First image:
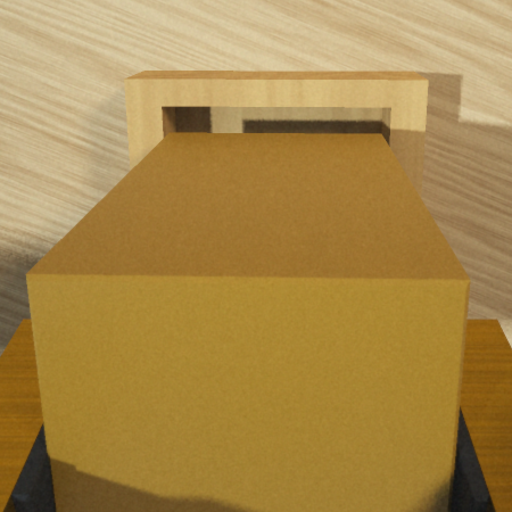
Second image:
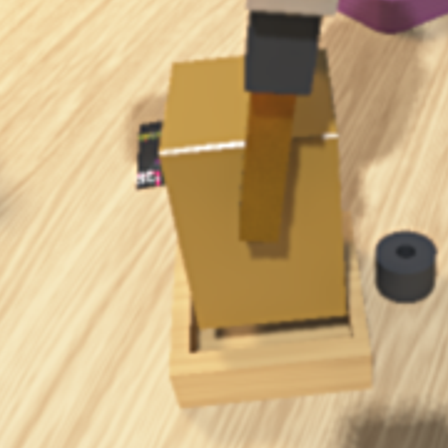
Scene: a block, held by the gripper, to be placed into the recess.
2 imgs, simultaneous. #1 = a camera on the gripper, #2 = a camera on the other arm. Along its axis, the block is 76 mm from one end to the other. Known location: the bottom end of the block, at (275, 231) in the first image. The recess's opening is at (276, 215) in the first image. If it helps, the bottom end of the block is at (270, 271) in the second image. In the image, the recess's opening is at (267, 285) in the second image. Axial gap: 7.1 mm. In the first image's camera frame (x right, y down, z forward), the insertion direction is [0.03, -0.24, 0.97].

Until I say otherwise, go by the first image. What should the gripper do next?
It's lined up and straight, so guide it straight in.
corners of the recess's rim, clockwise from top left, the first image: (161, 106), (391, 107), (381, 315), (172, 312)
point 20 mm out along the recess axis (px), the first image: (272, 245)
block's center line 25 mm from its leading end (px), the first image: (270, 277)
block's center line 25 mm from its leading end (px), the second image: (263, 219)
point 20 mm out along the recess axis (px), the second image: (261, 246)
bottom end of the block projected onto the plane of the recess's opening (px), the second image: (272, 285)
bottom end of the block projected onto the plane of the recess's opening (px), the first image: (276, 221)
